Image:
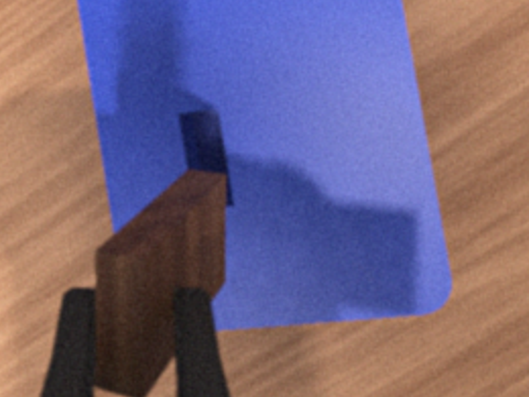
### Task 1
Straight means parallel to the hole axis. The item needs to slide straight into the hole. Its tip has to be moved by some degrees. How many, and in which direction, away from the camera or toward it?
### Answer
5.8 degrees, away from the camera.
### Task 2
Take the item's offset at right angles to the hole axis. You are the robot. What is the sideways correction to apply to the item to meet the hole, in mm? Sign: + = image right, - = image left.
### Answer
-4.6 mm
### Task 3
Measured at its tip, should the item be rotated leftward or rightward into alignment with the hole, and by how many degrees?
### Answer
Leftward, 12.4°
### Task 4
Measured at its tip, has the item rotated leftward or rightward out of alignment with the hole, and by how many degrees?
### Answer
Rightward, 12.4°
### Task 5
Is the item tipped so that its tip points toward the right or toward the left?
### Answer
Its tip points toward the right.
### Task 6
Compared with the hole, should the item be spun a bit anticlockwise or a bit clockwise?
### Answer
anticlockwise
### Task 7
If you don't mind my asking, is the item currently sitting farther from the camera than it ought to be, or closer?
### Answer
farther
